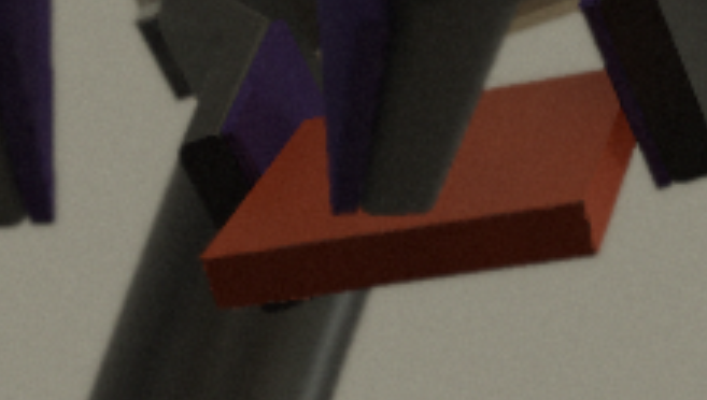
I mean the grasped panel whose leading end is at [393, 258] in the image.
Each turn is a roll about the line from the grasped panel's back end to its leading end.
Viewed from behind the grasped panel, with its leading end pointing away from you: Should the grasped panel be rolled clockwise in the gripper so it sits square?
yes
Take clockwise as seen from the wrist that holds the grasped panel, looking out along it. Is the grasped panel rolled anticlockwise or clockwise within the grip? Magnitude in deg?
8° anticlockwise
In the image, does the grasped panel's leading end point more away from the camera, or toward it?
toward
